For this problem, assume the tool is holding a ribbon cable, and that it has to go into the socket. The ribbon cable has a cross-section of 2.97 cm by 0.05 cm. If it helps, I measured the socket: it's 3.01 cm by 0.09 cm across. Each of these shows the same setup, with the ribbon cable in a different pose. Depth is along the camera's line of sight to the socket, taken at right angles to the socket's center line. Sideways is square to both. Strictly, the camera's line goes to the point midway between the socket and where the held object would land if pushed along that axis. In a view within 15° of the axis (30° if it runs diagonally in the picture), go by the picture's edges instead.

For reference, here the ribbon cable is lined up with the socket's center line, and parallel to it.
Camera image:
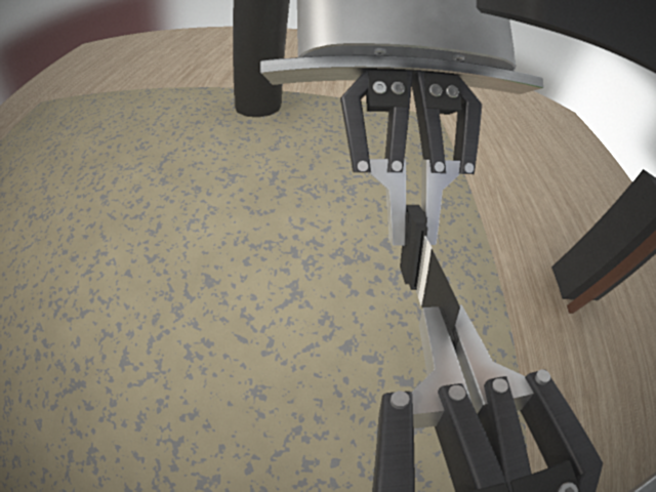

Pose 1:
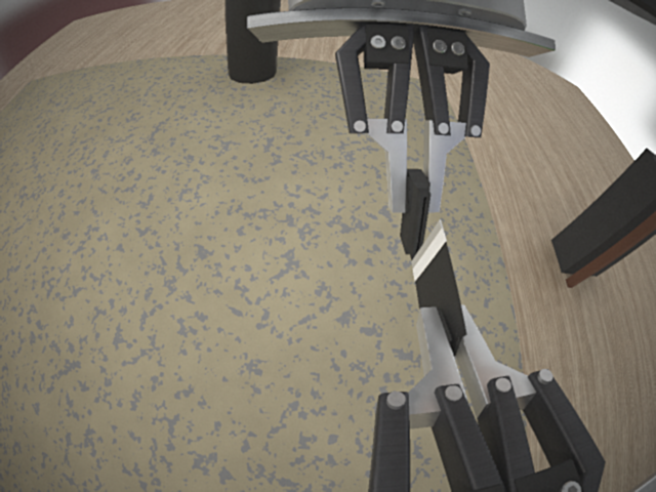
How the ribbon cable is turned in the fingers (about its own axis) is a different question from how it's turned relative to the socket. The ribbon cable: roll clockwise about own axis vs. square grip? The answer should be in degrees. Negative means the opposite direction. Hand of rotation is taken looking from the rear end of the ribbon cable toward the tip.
11
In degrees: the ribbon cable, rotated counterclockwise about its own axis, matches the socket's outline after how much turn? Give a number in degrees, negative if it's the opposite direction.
11
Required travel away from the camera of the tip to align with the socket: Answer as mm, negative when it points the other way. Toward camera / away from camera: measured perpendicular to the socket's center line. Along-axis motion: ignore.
-3.0
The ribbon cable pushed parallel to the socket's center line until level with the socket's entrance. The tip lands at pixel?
[422, 235]
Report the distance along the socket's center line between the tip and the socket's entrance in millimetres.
5.1 mm

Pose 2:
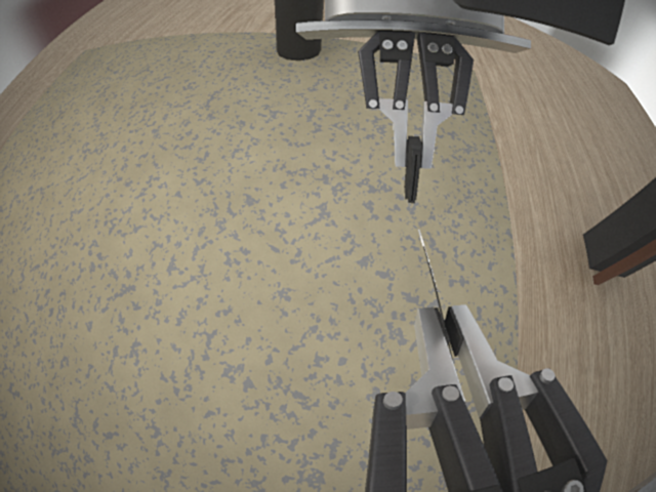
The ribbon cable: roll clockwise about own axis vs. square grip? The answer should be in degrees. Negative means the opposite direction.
-22
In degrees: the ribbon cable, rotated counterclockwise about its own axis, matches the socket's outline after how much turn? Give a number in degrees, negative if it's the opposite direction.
-22
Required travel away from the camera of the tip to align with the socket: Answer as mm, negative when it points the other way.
-5.6
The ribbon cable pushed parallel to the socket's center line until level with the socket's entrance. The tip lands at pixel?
[417, 186]
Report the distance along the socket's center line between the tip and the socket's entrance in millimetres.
58.9 mm

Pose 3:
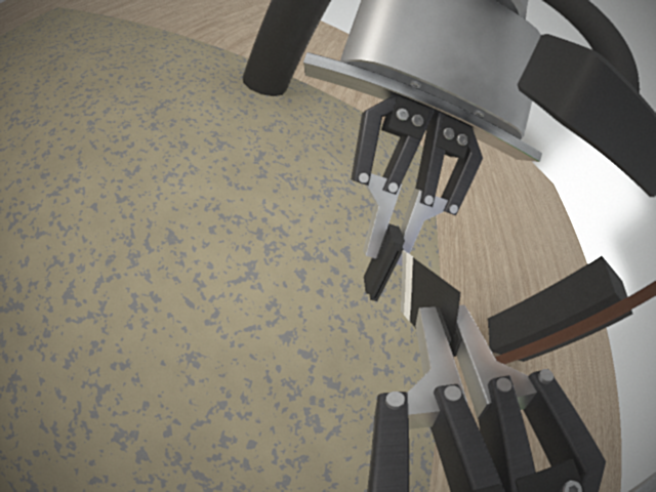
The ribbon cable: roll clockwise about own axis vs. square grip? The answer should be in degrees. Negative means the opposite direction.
-1
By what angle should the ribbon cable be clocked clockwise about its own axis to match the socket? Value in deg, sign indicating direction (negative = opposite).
19
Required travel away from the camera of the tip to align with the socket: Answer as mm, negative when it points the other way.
5.1
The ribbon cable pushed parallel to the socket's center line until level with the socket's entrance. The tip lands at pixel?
[397, 264]
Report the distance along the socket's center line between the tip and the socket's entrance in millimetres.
14.0 mm

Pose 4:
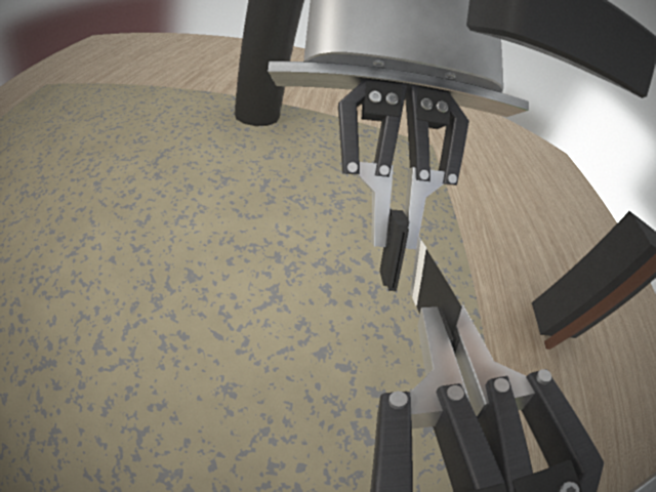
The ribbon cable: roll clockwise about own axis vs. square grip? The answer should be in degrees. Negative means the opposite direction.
0
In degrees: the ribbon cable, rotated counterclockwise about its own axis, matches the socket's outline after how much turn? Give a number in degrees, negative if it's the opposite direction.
-6
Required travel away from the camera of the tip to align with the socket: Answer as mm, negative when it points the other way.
0.8
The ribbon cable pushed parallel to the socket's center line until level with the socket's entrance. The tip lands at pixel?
[409, 255]
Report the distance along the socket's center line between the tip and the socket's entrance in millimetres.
10.0 mm

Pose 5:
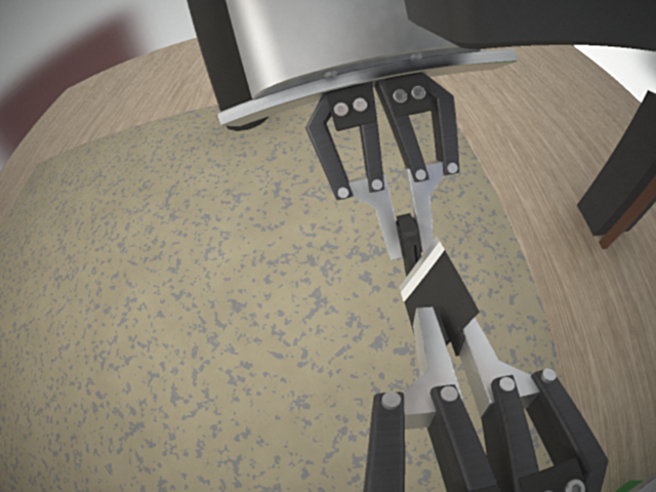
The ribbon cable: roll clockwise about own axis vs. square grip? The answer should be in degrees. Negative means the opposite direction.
28
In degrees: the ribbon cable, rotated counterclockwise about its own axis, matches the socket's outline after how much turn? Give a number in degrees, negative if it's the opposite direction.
41
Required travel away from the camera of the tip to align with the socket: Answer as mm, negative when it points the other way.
6.6
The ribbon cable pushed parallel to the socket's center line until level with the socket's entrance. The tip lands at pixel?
[416, 260]
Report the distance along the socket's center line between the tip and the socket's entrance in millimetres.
1.8 mm

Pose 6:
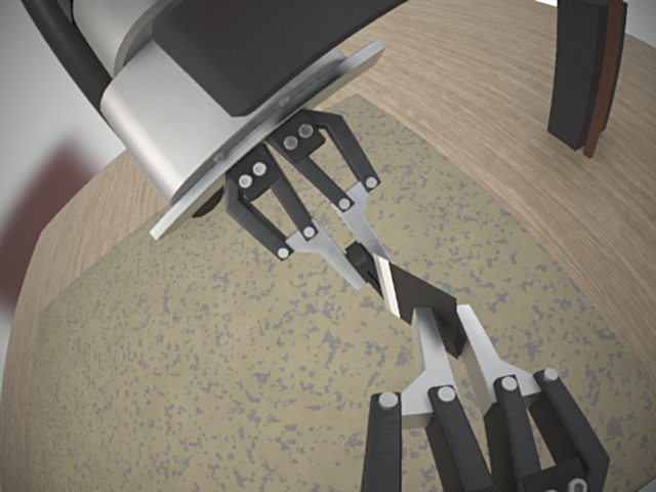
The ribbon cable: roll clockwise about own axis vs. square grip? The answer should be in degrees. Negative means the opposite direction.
-16
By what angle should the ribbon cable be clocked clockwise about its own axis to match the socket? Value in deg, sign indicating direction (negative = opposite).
-21
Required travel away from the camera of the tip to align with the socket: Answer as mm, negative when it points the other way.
7.9
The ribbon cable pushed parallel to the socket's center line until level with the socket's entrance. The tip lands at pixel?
[378, 279]
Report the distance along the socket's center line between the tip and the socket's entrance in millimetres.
2.3 mm

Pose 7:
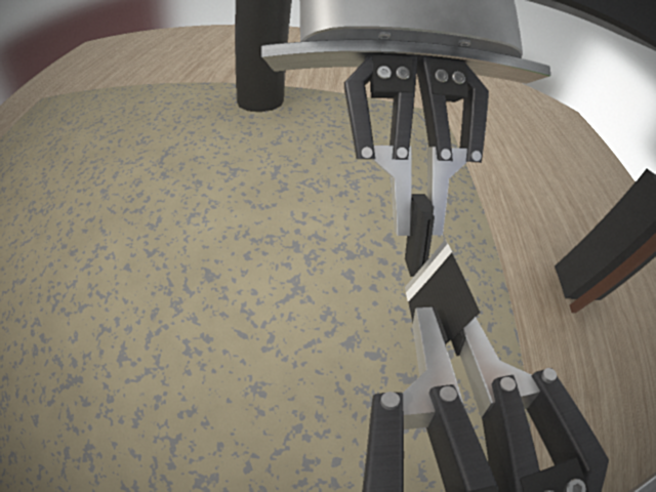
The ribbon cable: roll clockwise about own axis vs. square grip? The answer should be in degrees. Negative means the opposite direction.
31
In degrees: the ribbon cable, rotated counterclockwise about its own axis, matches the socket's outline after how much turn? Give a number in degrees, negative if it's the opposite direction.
31
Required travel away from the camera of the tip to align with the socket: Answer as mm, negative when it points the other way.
-5.5
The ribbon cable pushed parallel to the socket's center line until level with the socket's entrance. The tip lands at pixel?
[424, 263]
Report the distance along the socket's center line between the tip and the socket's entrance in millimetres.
1.2 mm
